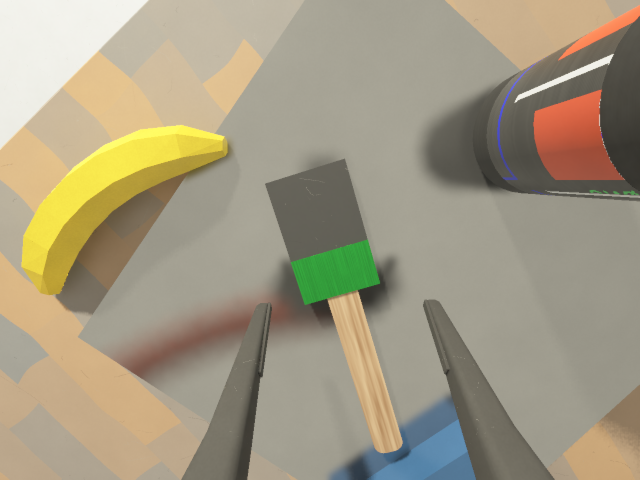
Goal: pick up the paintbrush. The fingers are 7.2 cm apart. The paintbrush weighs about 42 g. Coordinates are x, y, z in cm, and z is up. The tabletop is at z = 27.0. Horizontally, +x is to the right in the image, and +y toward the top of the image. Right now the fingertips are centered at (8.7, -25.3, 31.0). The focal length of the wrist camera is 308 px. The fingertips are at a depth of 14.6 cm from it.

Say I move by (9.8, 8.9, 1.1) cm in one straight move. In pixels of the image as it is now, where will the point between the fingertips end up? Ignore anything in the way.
(612, 95)

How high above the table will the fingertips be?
5.1 cm

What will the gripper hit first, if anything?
The bottle

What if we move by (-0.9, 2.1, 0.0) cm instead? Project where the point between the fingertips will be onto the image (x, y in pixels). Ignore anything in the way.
(327, 261)

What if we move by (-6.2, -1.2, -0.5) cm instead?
(222, 322)

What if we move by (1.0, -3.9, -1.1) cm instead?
(363, 364)
